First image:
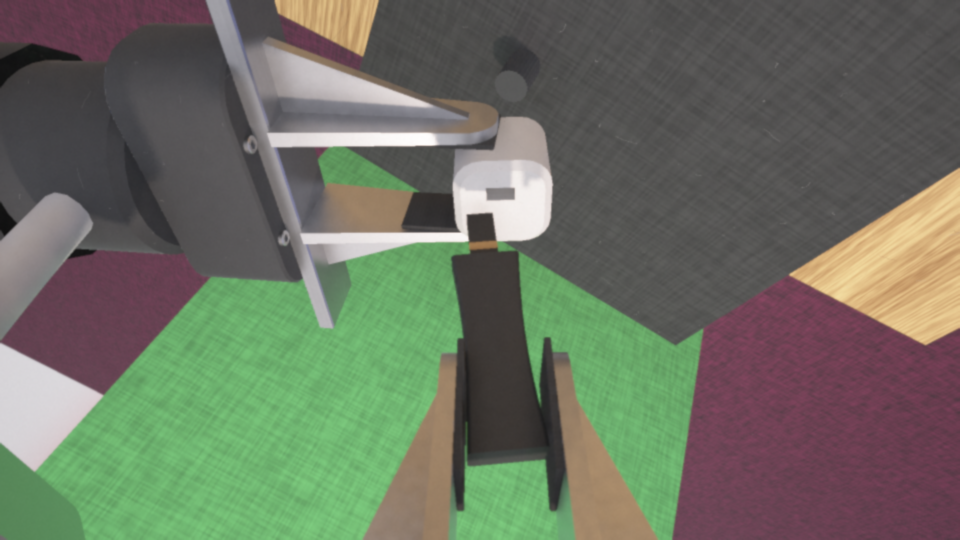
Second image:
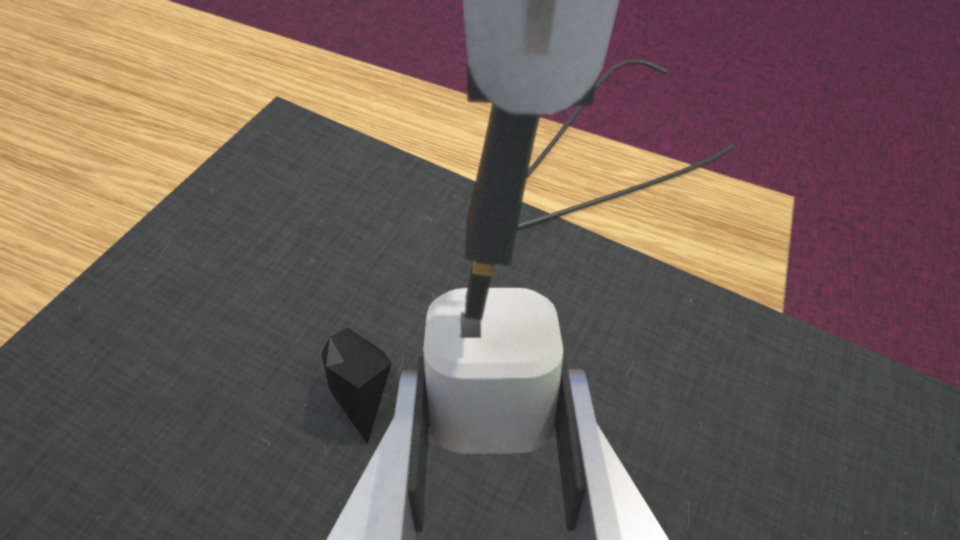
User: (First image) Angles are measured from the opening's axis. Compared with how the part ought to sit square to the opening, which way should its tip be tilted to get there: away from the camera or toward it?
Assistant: Away from the camera

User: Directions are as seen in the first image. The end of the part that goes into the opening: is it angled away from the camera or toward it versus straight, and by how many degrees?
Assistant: Toward the camera, 10°

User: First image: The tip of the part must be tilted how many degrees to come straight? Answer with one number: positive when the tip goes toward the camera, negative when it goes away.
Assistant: -10°

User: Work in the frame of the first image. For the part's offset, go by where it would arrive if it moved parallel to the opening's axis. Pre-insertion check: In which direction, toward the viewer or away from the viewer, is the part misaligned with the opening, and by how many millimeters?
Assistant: Away from the viewer, 0.7 mm

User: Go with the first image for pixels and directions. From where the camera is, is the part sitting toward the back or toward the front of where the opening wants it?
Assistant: back

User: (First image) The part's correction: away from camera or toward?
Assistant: Toward the camera.

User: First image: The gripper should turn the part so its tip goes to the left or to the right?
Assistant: So the tip goes to the right.

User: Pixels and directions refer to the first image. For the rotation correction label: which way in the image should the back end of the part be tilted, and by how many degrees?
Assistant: Left, 5°

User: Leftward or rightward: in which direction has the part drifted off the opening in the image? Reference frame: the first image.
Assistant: Leftward
